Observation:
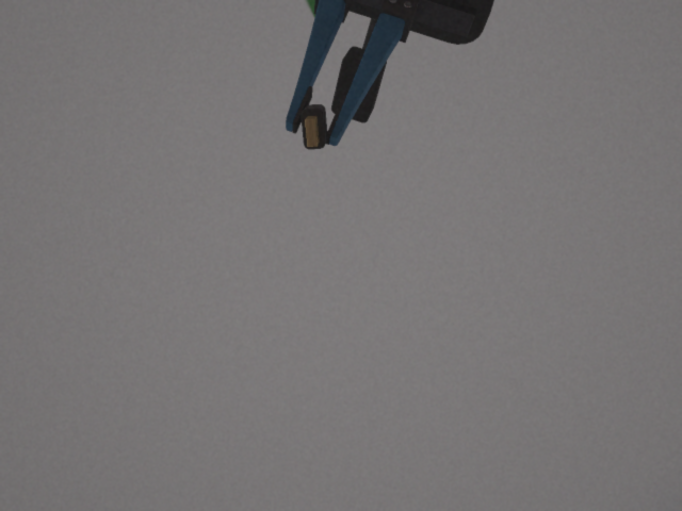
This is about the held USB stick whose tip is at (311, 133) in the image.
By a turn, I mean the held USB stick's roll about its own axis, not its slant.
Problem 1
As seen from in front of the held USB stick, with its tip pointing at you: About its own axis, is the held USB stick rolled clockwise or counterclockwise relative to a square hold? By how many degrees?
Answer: Counterclockwise, 21°

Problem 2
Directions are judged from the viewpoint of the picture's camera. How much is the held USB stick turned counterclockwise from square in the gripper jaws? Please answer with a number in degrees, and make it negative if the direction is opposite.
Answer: +21
